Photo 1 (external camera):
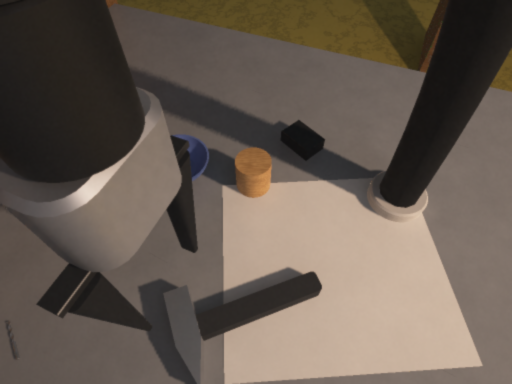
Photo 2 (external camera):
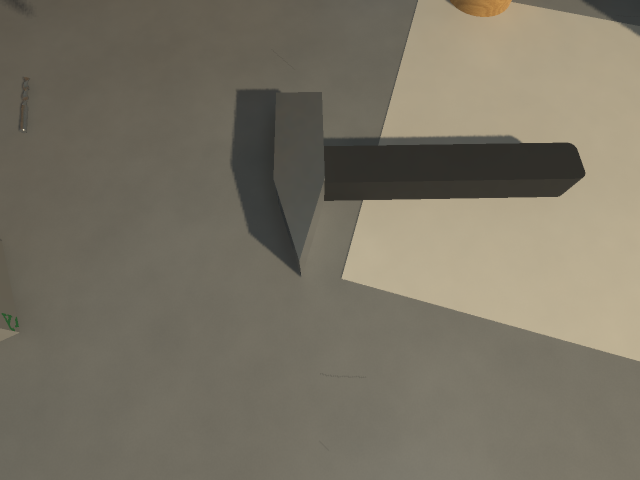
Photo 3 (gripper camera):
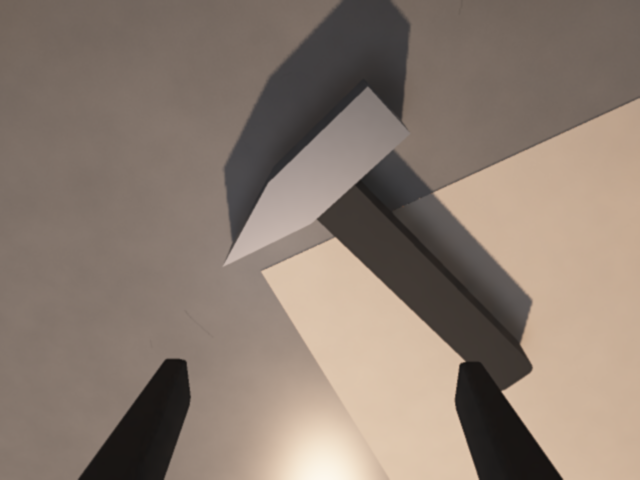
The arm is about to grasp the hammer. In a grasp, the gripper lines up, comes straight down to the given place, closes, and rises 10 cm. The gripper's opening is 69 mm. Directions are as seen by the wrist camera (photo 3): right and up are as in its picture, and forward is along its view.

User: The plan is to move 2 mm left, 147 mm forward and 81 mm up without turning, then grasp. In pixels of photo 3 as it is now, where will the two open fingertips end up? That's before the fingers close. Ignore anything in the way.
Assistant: (253, 157) and (381, 158)

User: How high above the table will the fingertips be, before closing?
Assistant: 8 mm

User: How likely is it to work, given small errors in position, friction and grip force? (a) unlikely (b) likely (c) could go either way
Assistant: c

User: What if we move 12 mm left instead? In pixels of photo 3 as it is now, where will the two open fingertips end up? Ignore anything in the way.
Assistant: (141, 379) and (409, 382)

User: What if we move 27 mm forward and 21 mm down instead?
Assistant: (211, 424) and (433, 426)

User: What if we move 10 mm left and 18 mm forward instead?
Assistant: (170, 363) and (407, 366)

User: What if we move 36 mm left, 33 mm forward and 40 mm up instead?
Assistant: (103, 228) and (318, 229)

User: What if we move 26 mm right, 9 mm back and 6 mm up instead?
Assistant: (288, 364) and (575, 367)

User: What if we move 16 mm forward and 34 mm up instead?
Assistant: (203, 247) and (441, 249)

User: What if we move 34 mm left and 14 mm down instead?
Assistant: (56, 433) and (324, 436)
